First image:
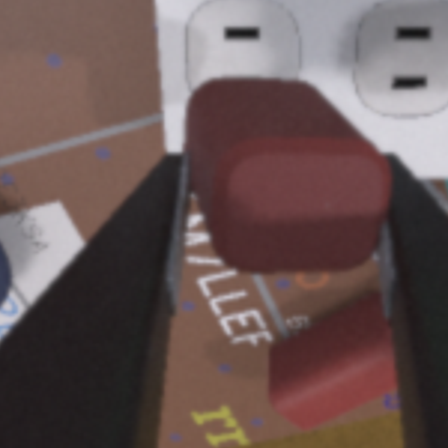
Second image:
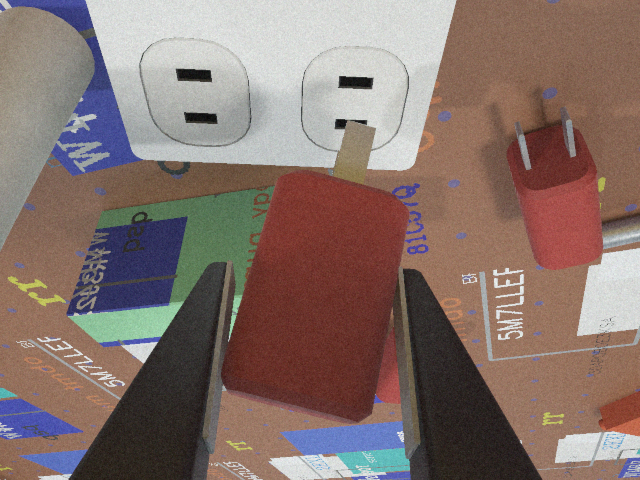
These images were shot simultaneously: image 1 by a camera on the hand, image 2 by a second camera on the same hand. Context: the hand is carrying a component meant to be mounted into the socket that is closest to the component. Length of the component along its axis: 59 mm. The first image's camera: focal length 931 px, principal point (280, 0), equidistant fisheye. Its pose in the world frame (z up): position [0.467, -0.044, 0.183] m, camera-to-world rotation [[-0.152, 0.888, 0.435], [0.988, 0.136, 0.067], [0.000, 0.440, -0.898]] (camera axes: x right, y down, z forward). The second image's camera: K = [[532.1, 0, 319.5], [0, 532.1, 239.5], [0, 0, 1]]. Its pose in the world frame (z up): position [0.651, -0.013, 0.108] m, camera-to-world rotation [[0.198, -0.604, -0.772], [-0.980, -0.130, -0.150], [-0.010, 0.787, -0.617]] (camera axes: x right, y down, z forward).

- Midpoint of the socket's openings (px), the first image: (242, 59)
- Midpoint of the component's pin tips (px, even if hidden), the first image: (240, 110)
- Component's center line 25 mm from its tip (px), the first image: (263, 146)
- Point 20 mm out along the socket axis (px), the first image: (239, 106)
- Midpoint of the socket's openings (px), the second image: (353, 104)
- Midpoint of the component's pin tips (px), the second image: (356, 140)
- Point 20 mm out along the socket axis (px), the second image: (355, 160)
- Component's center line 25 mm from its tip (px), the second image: (331, 241)
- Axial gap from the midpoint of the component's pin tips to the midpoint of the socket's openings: 16.7 mm
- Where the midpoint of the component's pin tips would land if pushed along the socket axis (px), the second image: (353, 94)
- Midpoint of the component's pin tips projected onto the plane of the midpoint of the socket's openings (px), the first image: (243, 71)
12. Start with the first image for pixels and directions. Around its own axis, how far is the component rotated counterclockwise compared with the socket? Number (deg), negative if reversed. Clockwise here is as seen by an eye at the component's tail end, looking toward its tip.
-6.5
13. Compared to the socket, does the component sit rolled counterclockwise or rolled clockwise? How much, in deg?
Clockwise, 6.5°
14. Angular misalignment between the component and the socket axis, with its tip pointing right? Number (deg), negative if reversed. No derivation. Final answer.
-10.5
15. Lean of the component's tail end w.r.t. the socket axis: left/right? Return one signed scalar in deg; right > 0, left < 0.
+10.5
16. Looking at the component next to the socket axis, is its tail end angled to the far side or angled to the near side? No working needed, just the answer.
Near side
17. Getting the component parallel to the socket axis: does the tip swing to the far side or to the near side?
Near side
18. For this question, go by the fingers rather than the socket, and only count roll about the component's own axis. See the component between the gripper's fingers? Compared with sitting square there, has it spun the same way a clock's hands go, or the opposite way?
It has spun the same way as a clock's hands, by 4.7°.
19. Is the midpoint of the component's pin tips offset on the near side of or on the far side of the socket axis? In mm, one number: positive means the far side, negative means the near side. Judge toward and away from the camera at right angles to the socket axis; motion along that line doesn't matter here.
+3.1
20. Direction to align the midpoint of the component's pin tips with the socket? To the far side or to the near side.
Near side
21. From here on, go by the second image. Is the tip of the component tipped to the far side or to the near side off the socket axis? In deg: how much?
Near side, 15.5°
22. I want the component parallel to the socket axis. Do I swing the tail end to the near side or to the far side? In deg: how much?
Near side, 15.5°
